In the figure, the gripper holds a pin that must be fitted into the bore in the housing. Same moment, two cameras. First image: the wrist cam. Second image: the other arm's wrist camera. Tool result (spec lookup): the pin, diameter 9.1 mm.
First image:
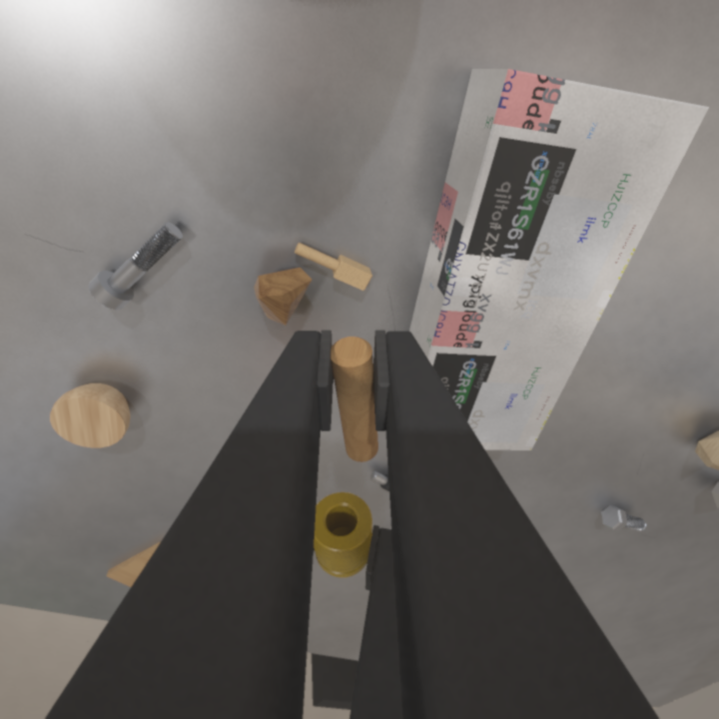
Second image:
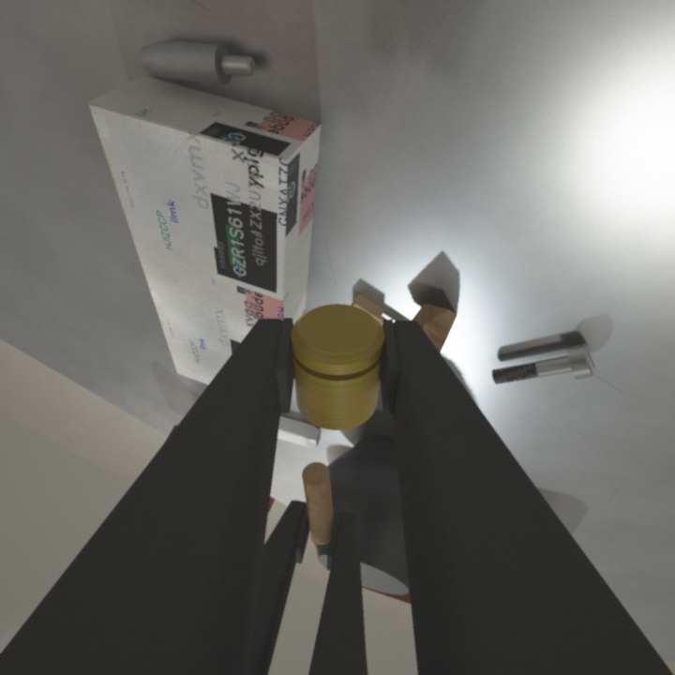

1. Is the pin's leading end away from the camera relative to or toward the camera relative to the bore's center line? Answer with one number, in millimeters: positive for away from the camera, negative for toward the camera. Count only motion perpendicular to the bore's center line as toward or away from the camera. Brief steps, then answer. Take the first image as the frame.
The first image: leading end at (362, 449), bore at (341, 519)
The second image: leading end at (315, 471), bore at (336, 398)
Let g be the gap along the axis, d the offset away from the first image's camera, and s the offset to the right in the first image
s ≈ 7.0 mm
In the first image it looks 17.7 mm out along the axis: 0.45 g + 0.89 d - 0.05 s = 17.7
In the second image it looks 23.9 mm out along the axis: 0.66 g - 0.73 d - 0.17 s = 23.9
Solving: g = 38.8 mm, d = 0.7 mm
=> 0.7

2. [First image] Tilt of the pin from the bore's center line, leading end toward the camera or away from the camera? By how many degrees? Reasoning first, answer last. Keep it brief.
If it were straight, the pin would be seen about 35° from end-on
It's seen about 32° from end-on
Its rear end leans 35 - 32 = 3° toward the camera, so its leading end points away from the camera
=> Away, 3°

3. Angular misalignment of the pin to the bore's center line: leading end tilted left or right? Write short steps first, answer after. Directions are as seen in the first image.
Leading end at (362, 449)
30 mm back along its center line: (354, 378)
If it were straight, that would be at (362, 372)
The difference has a component of 9.0 px left
At about 4.37 px/mm, that's 9.0 / 4.37 = 2.1 mm
Its rear end leans asin(2.1 / 30) = 4° that way, so its leading end points right
=> Right

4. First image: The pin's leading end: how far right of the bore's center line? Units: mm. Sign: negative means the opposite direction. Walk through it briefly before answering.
Leading end at (362, 449), bore at (341, 519)
Gap along the axis ≈ 38.6 mm
Pushed straight in, it lands at (361, 516)
Its miss has a component of 20.6 px right
Scale that way ≈ 2.94 px/mm
Offset = 20.6 / 2.94 = 7.0 mm
=> 7.0
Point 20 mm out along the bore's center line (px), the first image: (339, 488)
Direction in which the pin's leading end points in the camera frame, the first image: [0.07, 0.69, 0.72]
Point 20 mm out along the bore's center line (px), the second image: (336, 443)
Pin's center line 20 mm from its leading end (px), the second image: (319, 505)
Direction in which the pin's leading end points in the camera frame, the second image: [-0.04, -0.81, -0.58]
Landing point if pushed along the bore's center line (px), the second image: (311, 391)

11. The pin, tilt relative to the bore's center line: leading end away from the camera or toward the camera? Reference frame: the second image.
Away

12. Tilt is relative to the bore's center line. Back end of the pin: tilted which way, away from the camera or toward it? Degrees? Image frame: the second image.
Toward the camera, 4°
